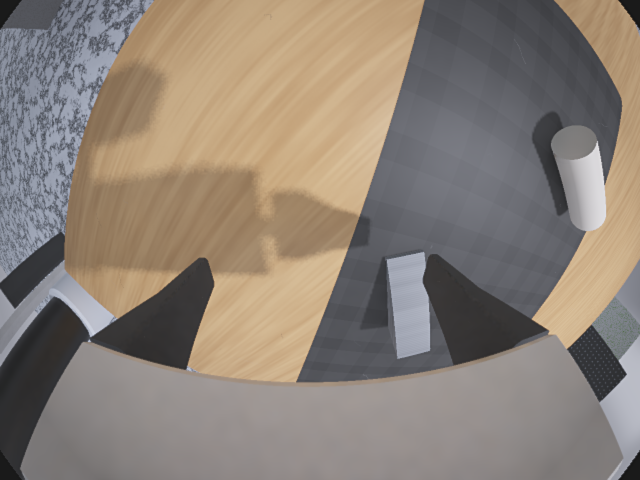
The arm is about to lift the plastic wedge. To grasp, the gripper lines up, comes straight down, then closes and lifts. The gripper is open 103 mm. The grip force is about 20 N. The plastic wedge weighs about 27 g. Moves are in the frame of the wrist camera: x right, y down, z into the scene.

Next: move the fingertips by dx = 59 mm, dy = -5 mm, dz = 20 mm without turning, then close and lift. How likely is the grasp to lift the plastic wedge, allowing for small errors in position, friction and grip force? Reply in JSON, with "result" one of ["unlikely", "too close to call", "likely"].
{"result": "unlikely"}

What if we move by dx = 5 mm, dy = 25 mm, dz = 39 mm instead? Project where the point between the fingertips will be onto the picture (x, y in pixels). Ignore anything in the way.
(326, 303)

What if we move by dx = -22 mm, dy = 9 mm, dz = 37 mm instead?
(282, 278)

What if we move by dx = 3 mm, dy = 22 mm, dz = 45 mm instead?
(323, 295)

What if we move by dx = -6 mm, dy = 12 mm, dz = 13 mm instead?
(305, 292)
